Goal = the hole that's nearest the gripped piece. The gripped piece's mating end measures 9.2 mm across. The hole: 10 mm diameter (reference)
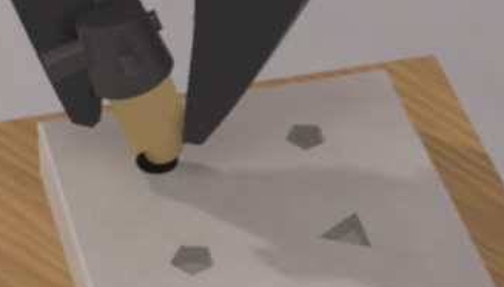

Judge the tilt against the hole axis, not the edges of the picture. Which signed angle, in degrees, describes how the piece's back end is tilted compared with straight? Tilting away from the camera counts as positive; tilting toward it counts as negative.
+5°
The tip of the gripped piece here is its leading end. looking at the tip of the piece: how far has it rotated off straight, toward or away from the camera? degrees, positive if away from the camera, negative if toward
-5°
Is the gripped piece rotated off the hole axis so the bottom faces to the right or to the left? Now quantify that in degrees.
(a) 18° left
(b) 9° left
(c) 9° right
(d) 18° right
d
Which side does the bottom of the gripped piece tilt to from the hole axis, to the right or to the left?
right
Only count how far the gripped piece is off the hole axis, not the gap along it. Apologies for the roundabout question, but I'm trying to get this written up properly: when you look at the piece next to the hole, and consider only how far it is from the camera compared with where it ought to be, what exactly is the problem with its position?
It's too close to the camera
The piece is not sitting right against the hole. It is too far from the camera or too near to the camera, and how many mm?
Too near to the camera, by 1.5 mm.
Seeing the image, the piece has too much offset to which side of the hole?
The right
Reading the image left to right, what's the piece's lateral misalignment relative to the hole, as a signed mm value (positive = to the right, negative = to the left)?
+2.0 mm
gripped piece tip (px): (165, 151)
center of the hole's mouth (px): (157, 160)
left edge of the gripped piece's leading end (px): (147, 156)
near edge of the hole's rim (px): (157, 174)
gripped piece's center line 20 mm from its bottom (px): (137, 82)
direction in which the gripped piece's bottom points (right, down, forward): [0.26, 0.77, 0.58]
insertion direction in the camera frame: [-0.06, 0.76, 0.65]
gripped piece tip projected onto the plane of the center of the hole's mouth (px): (165, 164)
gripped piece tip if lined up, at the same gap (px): (156, 146)
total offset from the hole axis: 2.5 mm
